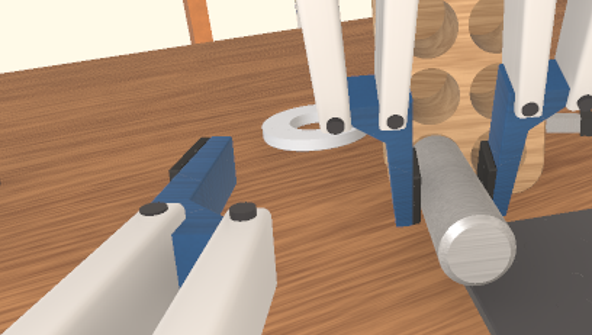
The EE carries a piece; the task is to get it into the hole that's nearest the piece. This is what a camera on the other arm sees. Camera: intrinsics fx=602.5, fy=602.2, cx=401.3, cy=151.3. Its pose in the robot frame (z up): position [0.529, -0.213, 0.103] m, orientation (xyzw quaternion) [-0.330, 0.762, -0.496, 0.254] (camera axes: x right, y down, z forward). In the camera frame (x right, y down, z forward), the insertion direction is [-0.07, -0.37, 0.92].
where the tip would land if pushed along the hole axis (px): [433, 159]
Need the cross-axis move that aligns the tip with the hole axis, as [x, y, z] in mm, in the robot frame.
[0.1, 0.1, -0.2]
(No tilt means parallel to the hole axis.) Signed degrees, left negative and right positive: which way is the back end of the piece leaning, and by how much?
+3°
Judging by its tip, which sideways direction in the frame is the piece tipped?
Left
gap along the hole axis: 1 mm
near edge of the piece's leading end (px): [427, 140]
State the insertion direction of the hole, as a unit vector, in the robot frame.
[0.80, -0.60, 0.00]
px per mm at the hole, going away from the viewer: 2.5
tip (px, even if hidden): [434, 160]
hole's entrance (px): [433, 160]
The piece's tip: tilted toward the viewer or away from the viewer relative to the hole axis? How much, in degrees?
3° away
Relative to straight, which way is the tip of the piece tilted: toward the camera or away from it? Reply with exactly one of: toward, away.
away
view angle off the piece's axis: 21°
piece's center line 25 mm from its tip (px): [446, 185]
